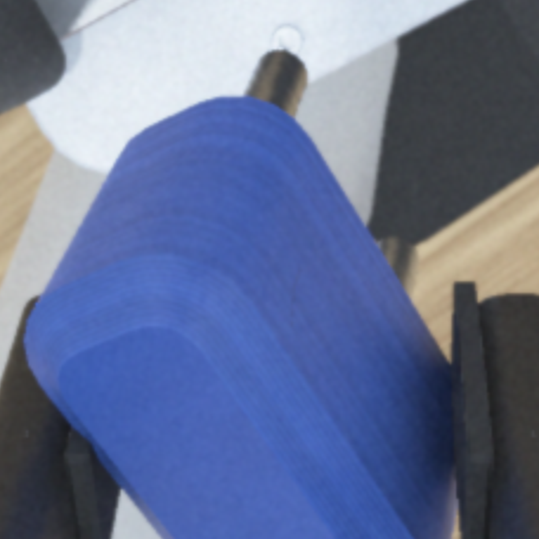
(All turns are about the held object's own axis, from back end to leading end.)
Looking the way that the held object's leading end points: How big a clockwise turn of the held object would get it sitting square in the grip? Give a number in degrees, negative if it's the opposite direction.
+29
